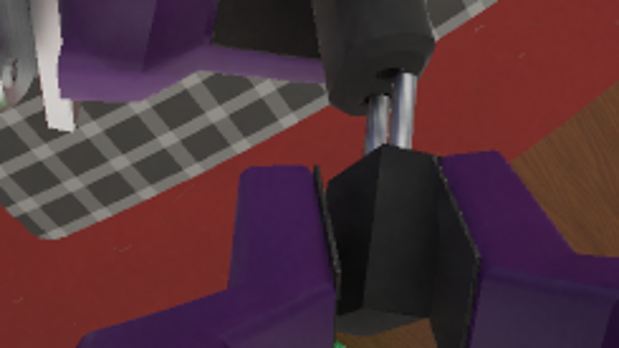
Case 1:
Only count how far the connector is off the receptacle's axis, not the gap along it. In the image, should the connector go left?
Yes

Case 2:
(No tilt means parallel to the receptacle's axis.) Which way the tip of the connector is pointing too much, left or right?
It points too much to the right.

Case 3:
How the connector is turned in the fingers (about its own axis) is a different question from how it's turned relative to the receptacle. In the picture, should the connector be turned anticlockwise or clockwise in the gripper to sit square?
anticlockwise

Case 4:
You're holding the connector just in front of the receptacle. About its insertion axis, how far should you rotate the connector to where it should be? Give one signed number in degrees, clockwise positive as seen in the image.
-14°

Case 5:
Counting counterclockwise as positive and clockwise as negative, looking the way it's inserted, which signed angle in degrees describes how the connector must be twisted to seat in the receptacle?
14°

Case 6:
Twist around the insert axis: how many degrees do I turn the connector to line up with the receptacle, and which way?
14°, counterclockwise
